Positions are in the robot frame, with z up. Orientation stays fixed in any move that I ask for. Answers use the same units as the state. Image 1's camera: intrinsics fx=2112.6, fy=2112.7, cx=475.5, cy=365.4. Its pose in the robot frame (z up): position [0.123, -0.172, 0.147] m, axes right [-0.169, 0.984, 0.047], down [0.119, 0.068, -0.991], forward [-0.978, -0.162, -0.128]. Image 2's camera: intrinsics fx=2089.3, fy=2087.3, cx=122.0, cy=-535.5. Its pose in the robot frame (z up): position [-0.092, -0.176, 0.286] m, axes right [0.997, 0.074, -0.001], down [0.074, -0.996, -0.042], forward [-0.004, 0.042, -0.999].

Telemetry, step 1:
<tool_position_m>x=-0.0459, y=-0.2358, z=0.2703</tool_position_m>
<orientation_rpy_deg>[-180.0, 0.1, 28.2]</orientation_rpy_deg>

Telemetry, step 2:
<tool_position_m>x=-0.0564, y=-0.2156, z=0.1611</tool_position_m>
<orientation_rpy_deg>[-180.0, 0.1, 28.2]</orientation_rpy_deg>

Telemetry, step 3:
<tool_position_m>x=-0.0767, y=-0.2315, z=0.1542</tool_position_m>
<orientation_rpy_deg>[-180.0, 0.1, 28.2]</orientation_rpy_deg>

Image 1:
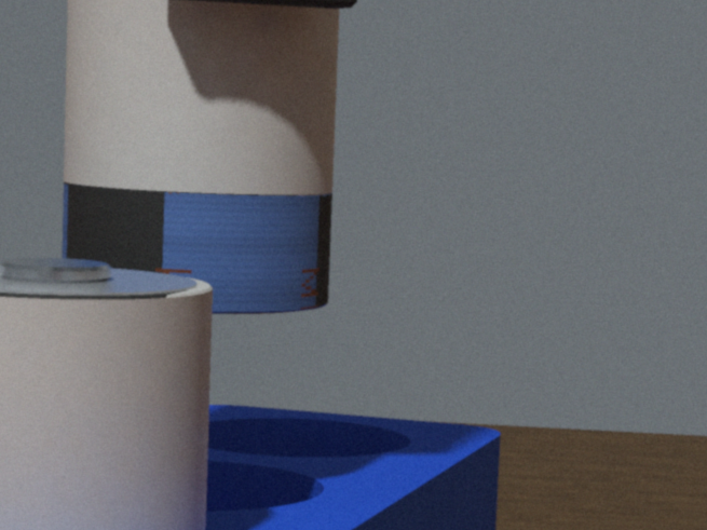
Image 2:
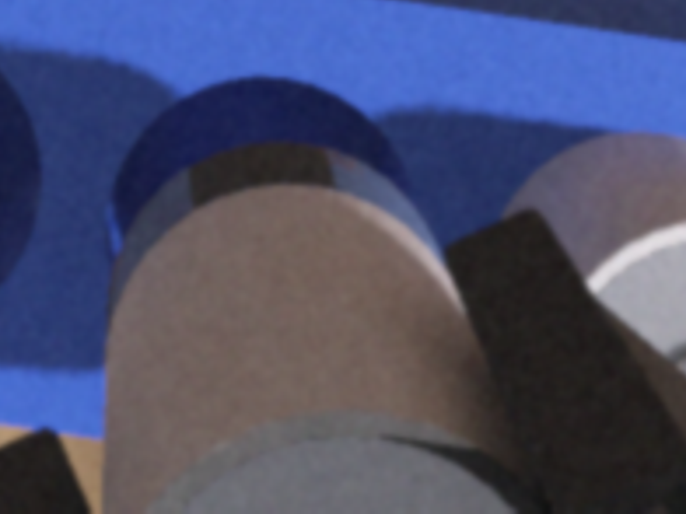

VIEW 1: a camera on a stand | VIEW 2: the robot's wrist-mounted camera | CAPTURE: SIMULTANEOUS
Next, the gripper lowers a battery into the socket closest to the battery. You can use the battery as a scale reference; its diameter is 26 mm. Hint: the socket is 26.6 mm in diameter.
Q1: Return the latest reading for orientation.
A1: [-180.0, 0.1, 28.2]

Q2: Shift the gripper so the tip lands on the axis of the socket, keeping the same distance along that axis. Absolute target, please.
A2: x=-0.0767, y=-0.2315, z=0.1542

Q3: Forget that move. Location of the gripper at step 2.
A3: x=-0.0564, y=-0.2156, z=0.1611
